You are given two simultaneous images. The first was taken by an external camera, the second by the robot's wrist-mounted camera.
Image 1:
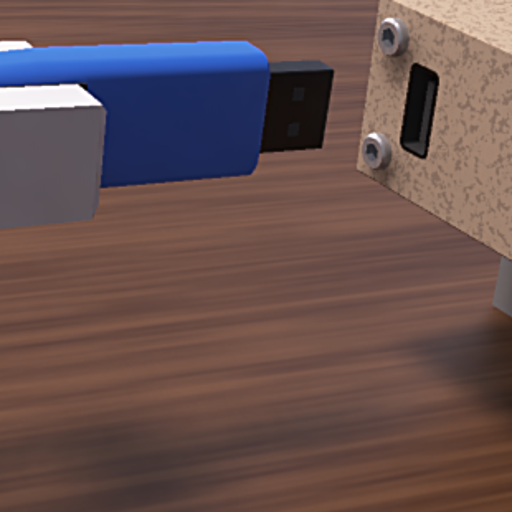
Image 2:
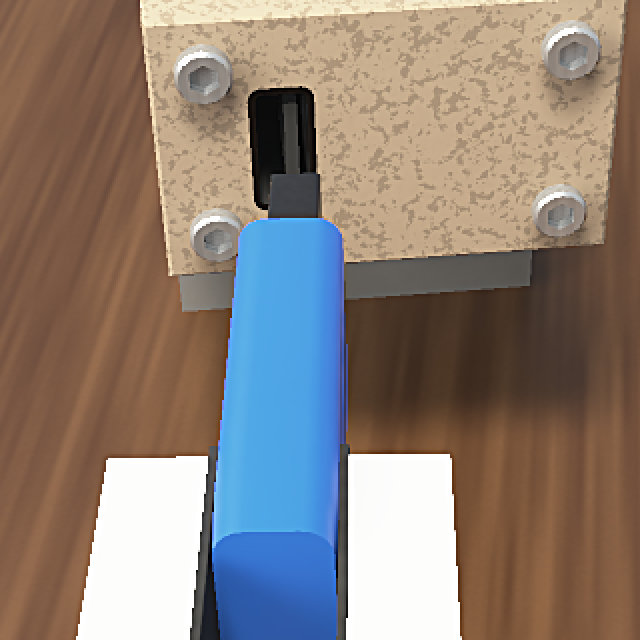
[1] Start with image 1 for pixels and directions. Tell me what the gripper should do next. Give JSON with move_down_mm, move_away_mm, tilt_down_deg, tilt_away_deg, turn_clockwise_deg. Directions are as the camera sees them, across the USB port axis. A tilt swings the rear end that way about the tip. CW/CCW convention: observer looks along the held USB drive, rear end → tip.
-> {"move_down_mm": 3.4, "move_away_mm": 1.8, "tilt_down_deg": 5, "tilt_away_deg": -4, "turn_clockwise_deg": 0}
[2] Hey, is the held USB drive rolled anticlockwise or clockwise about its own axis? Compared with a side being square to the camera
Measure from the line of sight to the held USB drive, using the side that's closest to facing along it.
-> Clockwise
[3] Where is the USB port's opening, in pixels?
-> (419, 111)
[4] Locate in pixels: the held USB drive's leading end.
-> (321, 104)
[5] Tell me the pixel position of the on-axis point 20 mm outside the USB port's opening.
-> (316, 129)
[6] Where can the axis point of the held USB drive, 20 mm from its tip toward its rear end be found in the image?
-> (199, 111)
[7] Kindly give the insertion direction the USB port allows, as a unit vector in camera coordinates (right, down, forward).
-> [0.80, -0.23, 0.56]
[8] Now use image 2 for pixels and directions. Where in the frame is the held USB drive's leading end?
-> (298, 229)
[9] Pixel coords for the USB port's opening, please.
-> (283, 149)
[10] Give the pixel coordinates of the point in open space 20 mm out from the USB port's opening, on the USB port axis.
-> (298, 265)
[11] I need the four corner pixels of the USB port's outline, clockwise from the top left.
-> (254, 95), (307, 92), (311, 201), (261, 204)
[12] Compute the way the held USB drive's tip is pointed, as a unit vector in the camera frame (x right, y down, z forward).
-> [0.00, -0.67, 0.74]
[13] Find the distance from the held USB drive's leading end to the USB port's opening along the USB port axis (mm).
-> 19.8
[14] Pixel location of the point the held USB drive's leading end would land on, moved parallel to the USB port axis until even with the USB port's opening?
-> (283, 116)
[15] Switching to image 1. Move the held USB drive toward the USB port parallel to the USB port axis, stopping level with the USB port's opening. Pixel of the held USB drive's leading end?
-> (423, 87)
